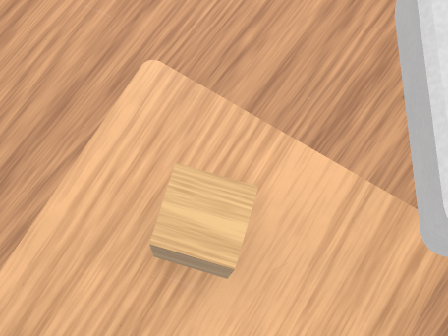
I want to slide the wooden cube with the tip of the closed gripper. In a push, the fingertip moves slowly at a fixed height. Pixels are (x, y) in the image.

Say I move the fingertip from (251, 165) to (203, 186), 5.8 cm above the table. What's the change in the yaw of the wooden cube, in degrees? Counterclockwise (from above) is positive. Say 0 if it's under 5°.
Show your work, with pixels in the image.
In the image, it goes mostly left.
The center of mass is at (202, 223). Projected to the push's height, it's at (204, 216).
The push's line passes above the center of mass.
Pushing left, above the center of mass, turns it counterclockwise.
Answer: 20
